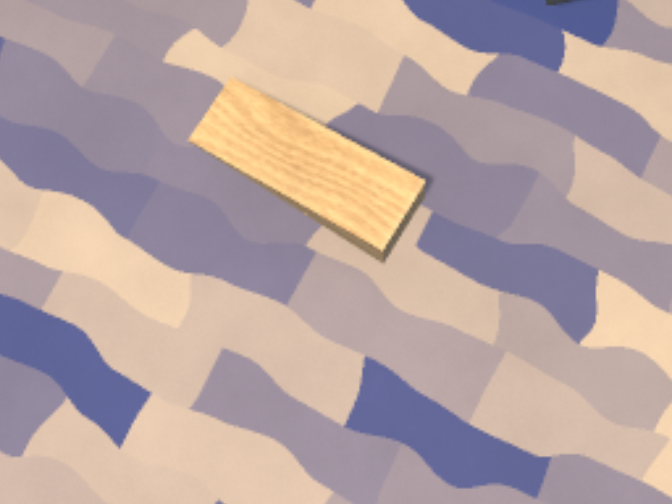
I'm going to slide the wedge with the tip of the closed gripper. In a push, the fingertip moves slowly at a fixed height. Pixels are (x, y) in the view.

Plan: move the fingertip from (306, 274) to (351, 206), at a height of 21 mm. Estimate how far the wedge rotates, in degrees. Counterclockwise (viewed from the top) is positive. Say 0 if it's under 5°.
18
